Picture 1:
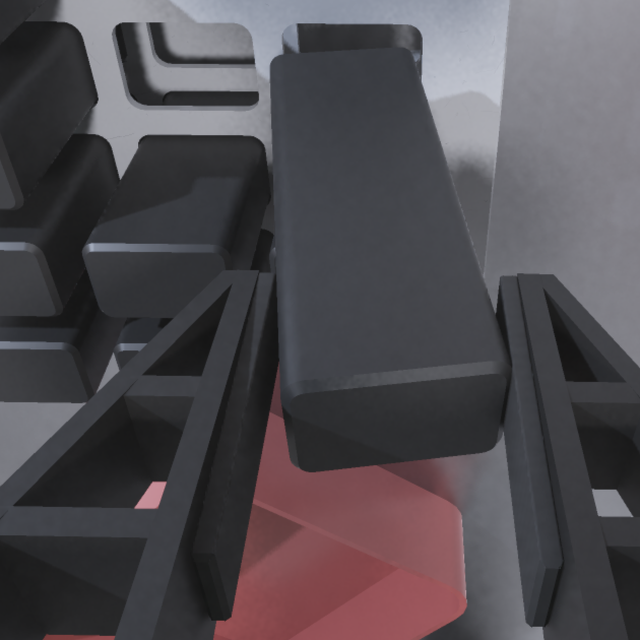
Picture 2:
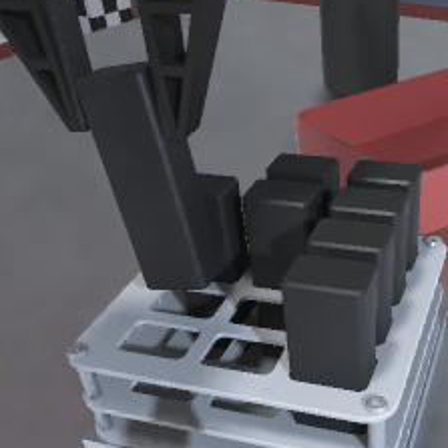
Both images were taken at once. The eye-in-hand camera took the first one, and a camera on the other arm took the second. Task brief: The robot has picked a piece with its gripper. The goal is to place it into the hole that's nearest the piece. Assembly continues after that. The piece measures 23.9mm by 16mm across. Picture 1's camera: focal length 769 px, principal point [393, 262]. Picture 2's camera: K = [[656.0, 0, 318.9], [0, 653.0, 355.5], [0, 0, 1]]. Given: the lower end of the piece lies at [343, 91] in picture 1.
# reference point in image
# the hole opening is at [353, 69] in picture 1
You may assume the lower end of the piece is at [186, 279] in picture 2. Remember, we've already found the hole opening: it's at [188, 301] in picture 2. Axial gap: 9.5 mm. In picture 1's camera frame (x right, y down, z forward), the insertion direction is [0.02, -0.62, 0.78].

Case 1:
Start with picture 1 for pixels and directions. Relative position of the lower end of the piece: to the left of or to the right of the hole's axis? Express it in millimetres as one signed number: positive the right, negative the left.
-1.2
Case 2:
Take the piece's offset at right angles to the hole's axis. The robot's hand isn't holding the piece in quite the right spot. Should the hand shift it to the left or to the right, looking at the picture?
It should shift it to the right.
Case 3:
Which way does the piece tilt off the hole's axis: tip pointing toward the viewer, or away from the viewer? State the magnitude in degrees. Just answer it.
Toward, 2.7 deg
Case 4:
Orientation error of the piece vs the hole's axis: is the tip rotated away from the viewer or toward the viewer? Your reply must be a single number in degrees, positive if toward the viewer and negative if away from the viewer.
2.7
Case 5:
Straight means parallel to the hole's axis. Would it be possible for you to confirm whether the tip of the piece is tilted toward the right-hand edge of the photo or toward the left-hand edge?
It is tilted toward the left-hand edge.
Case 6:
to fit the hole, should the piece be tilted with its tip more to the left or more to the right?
right
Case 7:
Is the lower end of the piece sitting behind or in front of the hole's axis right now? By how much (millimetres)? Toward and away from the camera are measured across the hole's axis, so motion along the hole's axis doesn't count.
In front, 0.2 mm
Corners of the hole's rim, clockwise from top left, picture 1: [280, 23], [423, 24], [421, 112], [288, 111]
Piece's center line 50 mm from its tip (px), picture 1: [378, 299]
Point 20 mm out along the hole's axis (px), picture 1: [345, 123]
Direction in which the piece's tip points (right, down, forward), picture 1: [-0.13, -0.68, 0.73]
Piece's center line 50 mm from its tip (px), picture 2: [139, 134]
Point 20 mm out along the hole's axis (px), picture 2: [178, 252]
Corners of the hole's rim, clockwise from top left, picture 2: [168, 283], [230, 292], [210, 320], [145, 309]
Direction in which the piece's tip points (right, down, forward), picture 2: [0.17, 0.82, 0.54]
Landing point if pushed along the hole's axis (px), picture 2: [190, 302]
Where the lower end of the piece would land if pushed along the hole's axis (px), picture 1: [347, 67]
